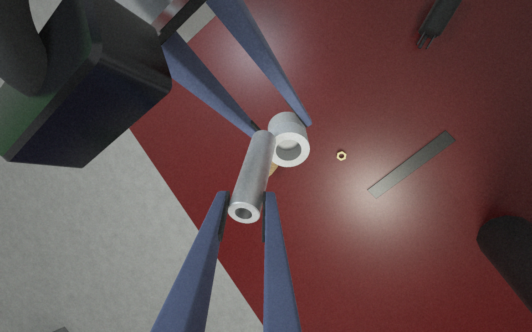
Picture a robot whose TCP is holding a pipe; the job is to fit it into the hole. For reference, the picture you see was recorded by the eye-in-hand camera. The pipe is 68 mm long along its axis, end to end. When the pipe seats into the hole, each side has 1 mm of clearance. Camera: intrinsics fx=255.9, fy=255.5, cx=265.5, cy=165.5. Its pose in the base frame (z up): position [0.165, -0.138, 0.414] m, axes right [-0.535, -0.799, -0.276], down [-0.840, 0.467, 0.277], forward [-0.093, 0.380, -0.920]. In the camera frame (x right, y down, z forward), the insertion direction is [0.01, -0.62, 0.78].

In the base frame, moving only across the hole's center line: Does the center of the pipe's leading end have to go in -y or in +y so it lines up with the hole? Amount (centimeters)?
-y, 0.81 cm

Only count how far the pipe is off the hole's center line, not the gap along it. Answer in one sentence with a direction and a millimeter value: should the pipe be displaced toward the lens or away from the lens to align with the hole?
It should be displaced 12.6 mm away from the lens.

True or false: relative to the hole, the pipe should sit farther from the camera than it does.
True

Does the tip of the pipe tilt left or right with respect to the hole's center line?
right

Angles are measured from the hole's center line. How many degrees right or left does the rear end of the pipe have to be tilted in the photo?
9° right.

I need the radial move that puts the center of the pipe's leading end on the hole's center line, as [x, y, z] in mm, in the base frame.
[-18.4, -8.1, -9.1]

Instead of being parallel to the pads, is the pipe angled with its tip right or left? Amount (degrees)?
right, 8°

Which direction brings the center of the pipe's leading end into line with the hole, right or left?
right

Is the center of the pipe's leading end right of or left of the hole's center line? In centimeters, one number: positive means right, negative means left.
-1.82

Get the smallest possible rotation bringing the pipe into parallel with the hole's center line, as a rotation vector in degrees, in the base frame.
[8, -2, 4]

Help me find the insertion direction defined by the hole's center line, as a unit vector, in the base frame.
[0.44, 0.00, -0.90]

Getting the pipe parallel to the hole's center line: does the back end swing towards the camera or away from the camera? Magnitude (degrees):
towards, 3°
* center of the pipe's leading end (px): (264, 140)
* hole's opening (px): (288, 150)
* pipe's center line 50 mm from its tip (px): (250, 189)
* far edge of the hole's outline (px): (288, 160)
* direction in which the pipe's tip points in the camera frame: [0.16, -0.66, 0.74]
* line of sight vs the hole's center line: 35°
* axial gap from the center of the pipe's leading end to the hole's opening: 0.37 cm
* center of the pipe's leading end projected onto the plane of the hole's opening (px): (264, 137)
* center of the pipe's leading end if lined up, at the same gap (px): (288, 153)
